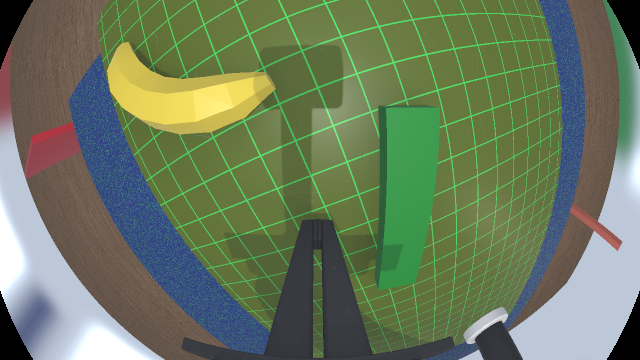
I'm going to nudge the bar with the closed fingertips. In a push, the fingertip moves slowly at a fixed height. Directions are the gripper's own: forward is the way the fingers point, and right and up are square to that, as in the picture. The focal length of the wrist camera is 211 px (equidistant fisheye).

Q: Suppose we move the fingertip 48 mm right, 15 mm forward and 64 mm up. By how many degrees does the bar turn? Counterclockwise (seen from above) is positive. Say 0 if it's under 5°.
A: -16

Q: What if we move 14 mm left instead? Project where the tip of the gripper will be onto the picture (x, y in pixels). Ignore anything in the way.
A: [295, 224]

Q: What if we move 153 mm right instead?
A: [498, 212]
